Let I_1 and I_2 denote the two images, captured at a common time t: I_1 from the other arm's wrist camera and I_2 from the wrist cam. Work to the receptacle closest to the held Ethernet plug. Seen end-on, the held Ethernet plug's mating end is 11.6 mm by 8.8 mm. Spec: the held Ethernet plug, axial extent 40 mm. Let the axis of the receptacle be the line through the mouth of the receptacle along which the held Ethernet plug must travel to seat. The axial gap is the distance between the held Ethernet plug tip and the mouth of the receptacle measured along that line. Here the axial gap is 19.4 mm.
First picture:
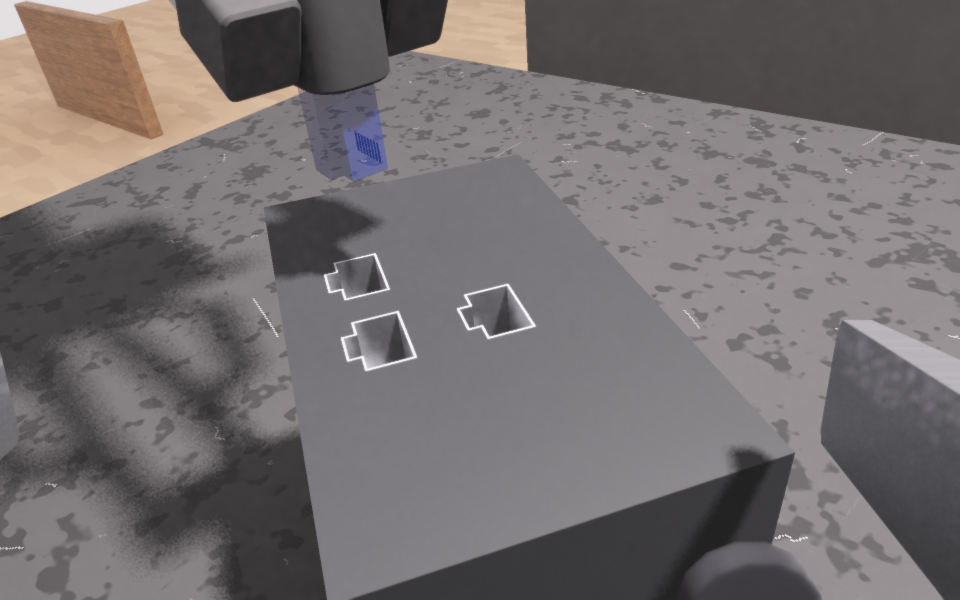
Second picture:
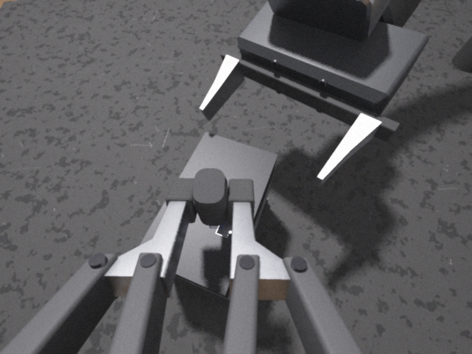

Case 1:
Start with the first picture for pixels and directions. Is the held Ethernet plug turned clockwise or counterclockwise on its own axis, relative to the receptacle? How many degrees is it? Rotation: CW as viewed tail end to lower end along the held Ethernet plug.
counterclockwise, 21°
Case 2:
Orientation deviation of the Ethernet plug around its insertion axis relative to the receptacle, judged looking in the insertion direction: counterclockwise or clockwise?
counterclockwise
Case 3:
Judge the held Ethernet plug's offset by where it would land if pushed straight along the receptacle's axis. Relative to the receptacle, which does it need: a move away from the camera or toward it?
toward
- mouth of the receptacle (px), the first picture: (360, 276)
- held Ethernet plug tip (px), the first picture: (353, 165)
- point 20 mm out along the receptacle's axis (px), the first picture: (339, 173)
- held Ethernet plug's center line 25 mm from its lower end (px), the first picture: (321, 7)
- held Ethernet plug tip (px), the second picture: (217, 218)
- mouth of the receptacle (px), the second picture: (225, 225)
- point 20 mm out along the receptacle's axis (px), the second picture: (223, 214)
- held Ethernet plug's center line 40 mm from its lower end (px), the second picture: (209, 185)
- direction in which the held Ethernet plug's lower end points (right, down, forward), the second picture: [0.01, 0.48, 0.88]
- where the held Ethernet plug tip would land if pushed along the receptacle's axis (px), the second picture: (219, 229)
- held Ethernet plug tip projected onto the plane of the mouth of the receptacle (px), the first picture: (372, 263)
